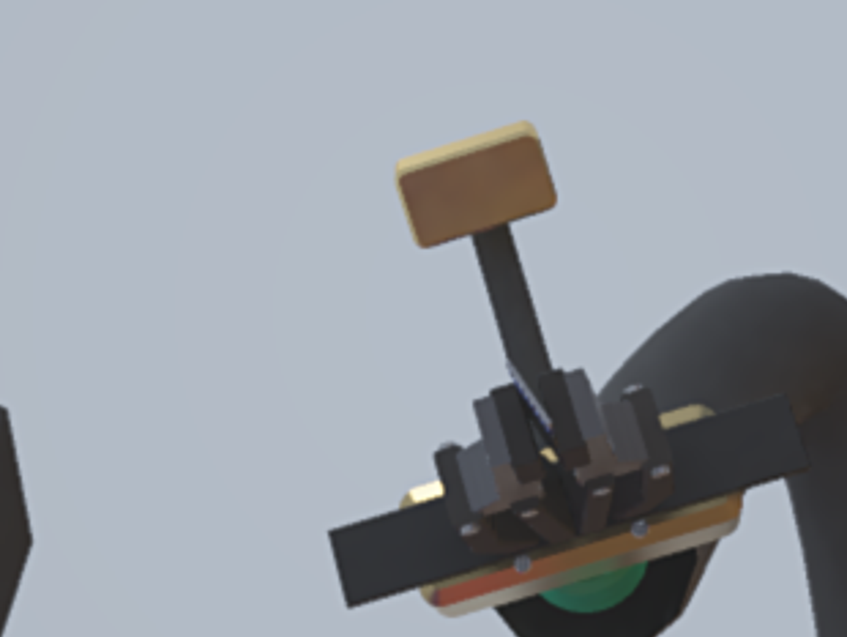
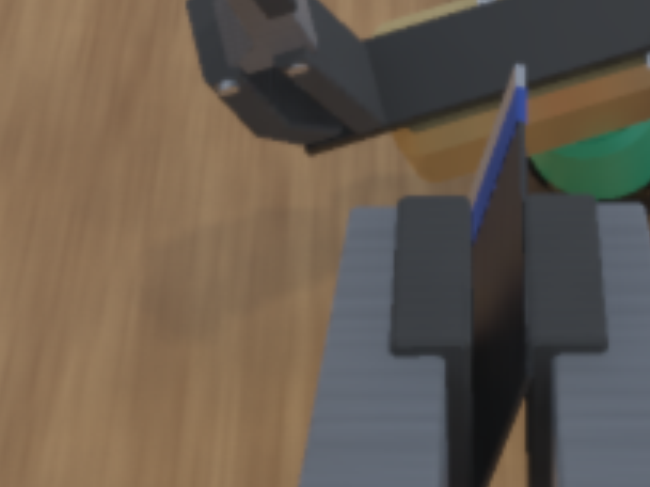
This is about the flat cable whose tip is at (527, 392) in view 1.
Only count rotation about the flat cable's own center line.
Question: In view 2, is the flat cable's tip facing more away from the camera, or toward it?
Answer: Away

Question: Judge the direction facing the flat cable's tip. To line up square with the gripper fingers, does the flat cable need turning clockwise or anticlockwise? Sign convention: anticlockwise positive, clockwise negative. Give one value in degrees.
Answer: -17

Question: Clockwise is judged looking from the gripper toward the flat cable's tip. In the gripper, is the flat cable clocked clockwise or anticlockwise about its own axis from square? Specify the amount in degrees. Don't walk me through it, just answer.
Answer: Clockwise, 17°

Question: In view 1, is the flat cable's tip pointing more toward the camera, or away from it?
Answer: Toward
